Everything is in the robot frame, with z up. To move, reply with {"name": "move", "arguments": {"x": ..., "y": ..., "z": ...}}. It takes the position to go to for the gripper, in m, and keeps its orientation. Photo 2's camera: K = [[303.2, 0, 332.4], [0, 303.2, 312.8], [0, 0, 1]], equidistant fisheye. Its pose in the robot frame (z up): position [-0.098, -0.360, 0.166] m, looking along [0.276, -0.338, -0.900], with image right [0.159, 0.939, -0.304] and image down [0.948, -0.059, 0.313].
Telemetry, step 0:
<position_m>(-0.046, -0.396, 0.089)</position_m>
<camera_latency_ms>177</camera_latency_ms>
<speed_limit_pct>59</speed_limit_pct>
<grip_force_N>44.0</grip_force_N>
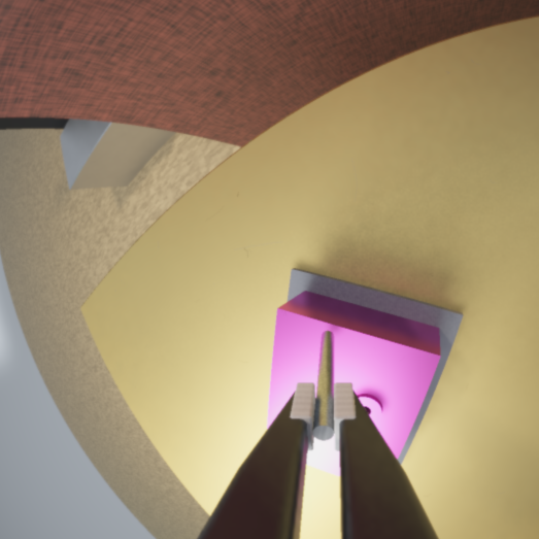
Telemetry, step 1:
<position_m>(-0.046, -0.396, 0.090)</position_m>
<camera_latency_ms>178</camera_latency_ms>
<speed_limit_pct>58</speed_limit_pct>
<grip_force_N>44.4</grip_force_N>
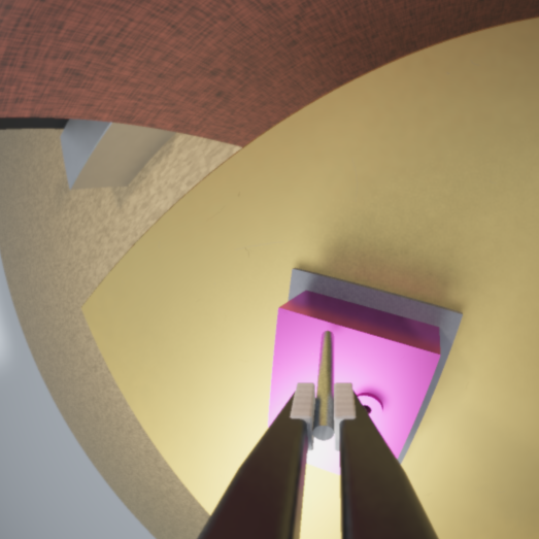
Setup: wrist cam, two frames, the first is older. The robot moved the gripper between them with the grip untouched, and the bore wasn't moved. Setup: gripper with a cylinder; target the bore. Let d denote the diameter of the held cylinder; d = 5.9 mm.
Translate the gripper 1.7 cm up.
{"name": "move", "arguments": {"x": -0.046, "y": -0.396, "z": 0.107}}
